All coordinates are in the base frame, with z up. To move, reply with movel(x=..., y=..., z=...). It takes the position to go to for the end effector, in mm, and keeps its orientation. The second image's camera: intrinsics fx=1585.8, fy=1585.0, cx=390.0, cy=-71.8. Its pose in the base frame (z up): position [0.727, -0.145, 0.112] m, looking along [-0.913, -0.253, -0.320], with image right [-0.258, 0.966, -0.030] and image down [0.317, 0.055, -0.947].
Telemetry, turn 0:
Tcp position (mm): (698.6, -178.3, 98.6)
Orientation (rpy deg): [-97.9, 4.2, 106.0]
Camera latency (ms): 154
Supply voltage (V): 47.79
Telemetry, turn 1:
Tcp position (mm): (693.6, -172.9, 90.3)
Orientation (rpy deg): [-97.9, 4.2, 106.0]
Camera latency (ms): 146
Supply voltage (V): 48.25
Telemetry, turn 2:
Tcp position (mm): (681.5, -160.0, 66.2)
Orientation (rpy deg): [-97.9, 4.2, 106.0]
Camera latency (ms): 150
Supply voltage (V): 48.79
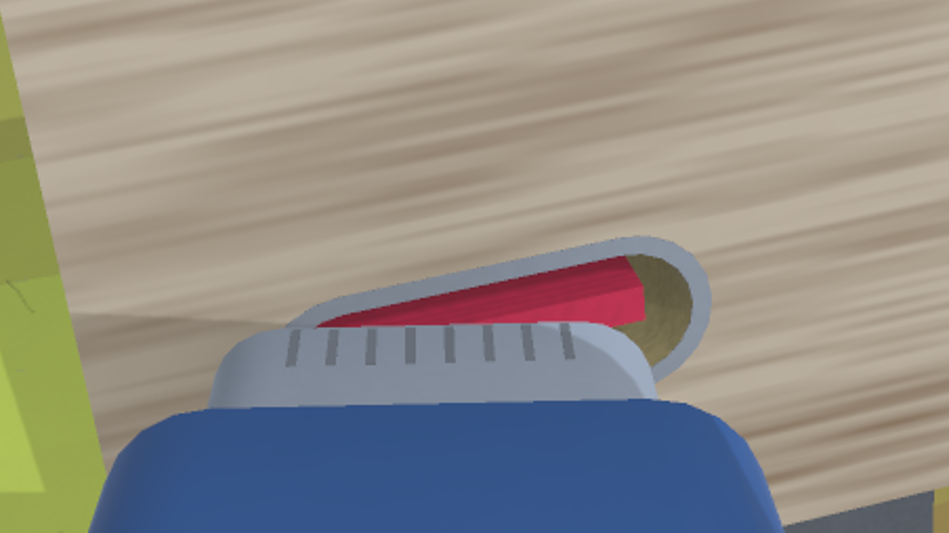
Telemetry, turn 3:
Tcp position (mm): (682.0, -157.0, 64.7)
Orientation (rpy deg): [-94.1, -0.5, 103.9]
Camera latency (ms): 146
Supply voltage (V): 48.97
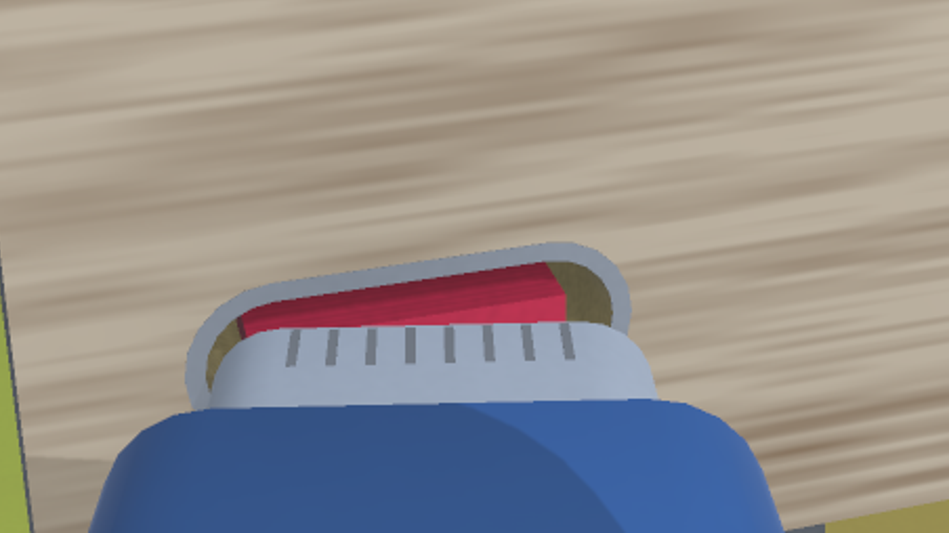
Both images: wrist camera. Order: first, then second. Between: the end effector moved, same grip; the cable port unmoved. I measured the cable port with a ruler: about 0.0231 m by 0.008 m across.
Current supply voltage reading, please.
48.97 V
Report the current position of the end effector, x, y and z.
(682.0, -157.0, 64.7)
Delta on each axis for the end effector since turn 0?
(-16.6, 21.3, -33.9)
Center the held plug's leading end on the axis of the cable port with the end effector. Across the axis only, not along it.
movel(x=681.8, y=-156.6, z=63.7)
